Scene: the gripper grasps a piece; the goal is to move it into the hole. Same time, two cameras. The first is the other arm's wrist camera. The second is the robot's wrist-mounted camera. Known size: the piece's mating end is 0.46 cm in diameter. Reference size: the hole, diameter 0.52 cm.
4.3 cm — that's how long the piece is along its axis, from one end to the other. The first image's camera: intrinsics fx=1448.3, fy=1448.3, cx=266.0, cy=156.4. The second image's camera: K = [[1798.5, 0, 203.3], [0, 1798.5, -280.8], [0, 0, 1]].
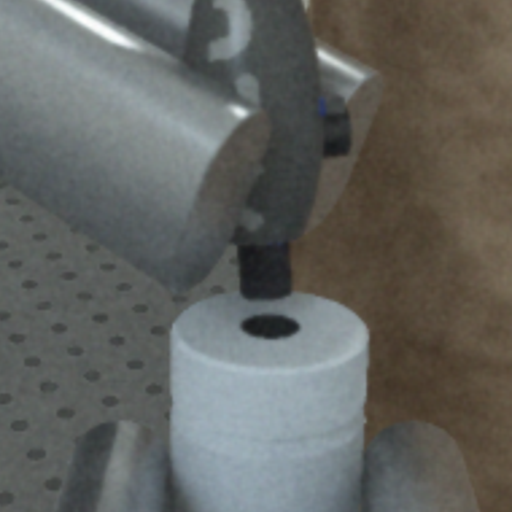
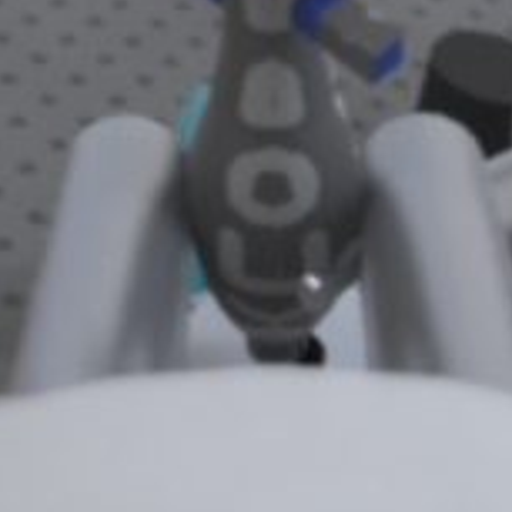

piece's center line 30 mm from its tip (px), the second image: (272, 68)
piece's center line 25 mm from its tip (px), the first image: (247, 8)
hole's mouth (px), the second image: (291, 352)
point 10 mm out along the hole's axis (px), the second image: (300, 256)
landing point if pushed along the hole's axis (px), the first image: (266, 318)
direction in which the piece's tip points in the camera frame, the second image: [0.03, 0.80, 0.60]
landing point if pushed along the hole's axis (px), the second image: (274, 364)
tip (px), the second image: (276, 342)
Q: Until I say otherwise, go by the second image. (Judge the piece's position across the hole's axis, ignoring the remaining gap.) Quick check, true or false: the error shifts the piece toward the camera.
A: True
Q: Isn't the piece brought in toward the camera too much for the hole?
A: Yes
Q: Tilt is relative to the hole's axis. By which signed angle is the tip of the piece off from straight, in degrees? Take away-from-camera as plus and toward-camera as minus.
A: +9°
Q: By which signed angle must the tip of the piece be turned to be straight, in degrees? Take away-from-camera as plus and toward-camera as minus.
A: -9°
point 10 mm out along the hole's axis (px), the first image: (273, 218)
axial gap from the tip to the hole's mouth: 2.3 mm
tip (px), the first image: (266, 293)
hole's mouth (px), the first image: (270, 326)
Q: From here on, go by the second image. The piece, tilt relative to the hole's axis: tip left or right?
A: right
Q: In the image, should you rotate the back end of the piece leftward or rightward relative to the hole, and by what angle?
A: Rightward, 3°
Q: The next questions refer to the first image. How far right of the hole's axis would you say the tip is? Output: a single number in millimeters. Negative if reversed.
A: -0.4
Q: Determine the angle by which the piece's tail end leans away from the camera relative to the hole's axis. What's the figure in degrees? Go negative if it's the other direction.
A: +8
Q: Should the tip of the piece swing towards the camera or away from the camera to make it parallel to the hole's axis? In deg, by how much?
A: away, 8°
